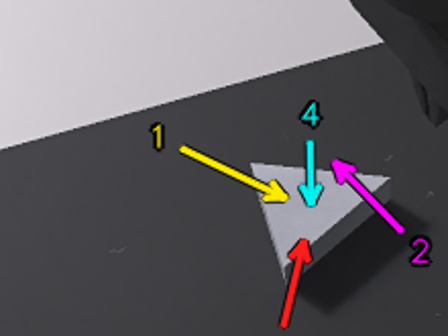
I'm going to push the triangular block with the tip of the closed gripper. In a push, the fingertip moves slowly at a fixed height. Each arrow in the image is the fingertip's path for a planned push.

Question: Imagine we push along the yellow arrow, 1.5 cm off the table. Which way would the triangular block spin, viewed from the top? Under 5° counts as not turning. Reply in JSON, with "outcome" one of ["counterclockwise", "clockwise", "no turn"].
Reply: {"outcome": "clockwise"}
